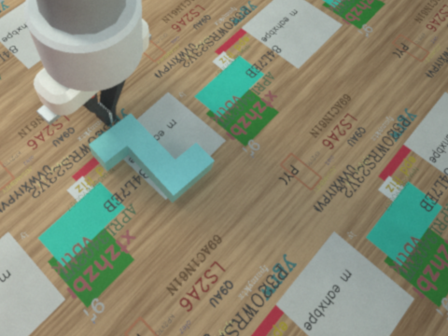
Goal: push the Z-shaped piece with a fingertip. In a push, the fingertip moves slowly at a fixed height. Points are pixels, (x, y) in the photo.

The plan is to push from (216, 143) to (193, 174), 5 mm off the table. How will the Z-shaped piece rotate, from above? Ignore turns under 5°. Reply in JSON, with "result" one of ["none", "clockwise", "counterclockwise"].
{"result": "clockwise"}
